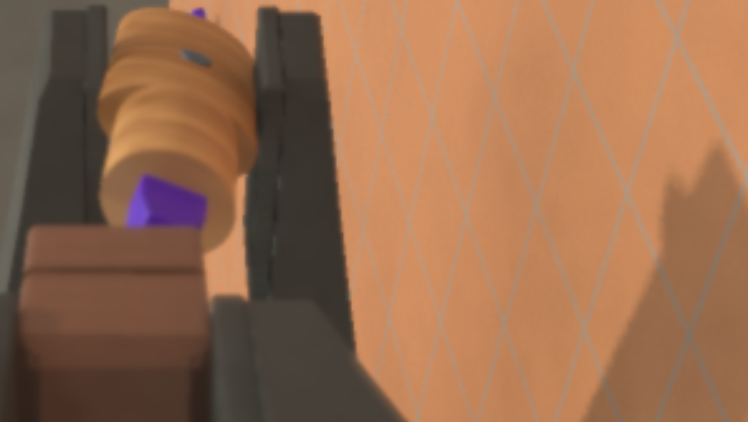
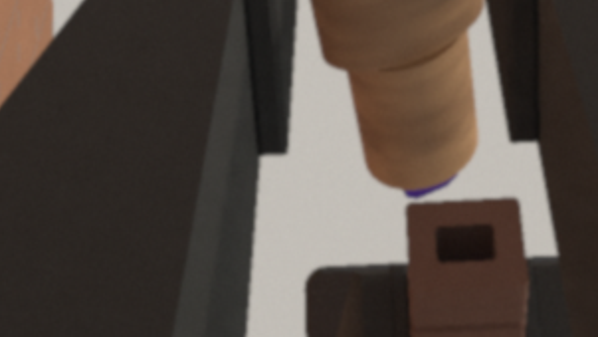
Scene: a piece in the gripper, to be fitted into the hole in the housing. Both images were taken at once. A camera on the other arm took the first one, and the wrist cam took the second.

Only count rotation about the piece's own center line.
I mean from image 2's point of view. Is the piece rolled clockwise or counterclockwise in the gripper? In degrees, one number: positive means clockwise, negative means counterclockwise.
-21
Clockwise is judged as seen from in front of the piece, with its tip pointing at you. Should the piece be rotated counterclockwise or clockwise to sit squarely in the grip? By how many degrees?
counterclockwise, 21°
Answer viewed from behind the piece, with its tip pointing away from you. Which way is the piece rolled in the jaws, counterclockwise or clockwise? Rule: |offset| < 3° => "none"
counterclockwise
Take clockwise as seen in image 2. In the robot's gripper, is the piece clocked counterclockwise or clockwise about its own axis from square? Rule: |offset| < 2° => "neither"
counterclockwise
